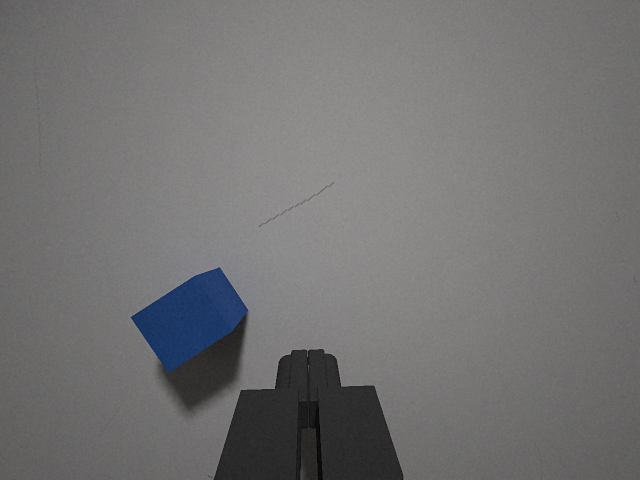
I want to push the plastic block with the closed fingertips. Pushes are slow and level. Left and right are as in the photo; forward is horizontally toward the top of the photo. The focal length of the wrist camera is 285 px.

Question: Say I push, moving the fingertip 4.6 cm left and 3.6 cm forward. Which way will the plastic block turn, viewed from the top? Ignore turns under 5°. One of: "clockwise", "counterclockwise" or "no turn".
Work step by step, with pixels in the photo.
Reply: The push goes from [308, 361] to [210, 287].
In the photo, it goes mostly left.
The center of mass is at [197, 313]. Projected to the push's height, it's at [201, 310].
The push's line passes above the center of mass.
Pushing left, above the center of mass, turns it counterclockwise.
Answer: counterclockwise

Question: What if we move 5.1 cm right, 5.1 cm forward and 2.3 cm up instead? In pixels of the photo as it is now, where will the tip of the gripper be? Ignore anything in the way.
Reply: [434, 257]

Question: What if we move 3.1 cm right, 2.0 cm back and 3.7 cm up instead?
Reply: [396, 460]

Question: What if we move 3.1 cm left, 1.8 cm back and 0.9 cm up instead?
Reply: [238, 411]
